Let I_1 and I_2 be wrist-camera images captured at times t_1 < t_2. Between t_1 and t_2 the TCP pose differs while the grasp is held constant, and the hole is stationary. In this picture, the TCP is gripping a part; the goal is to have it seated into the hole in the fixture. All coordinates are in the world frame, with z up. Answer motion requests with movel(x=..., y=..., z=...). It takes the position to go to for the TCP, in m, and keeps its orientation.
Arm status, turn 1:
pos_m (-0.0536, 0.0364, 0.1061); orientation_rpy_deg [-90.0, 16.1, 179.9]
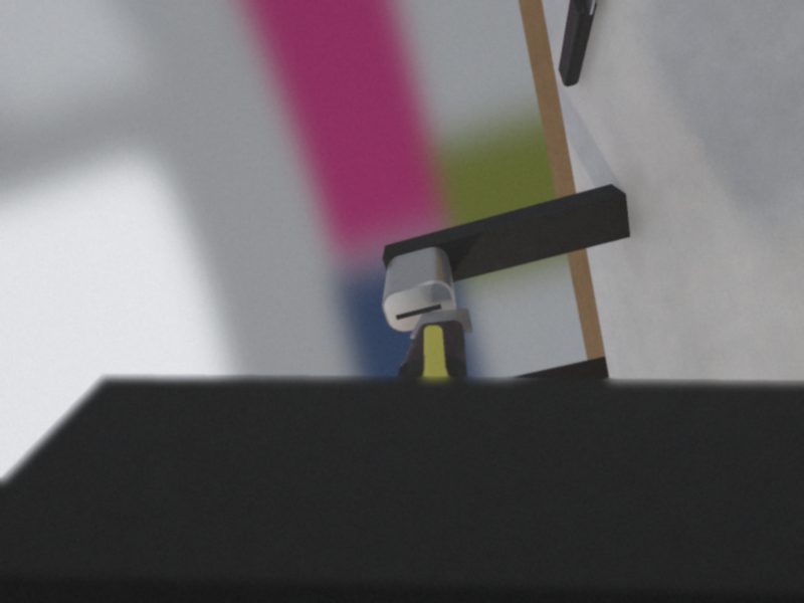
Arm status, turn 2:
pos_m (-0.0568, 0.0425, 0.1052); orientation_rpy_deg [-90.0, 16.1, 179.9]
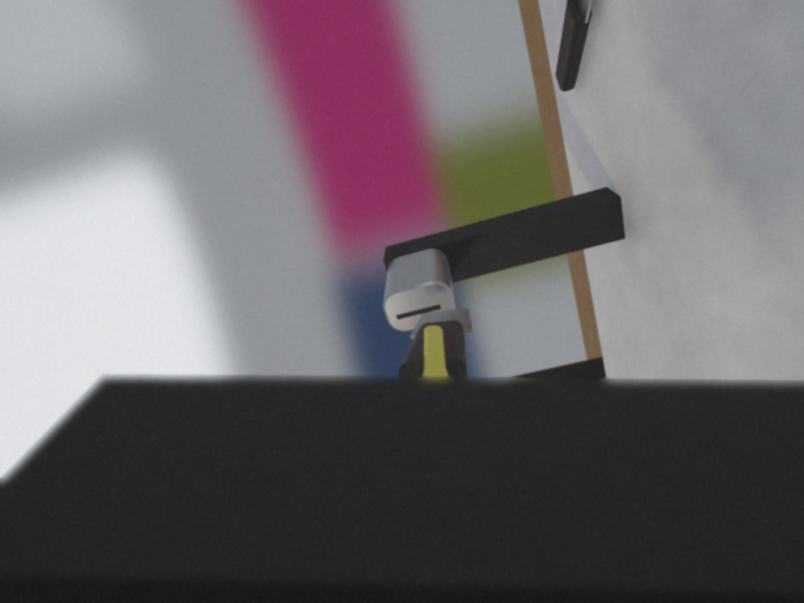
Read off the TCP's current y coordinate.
0.0425
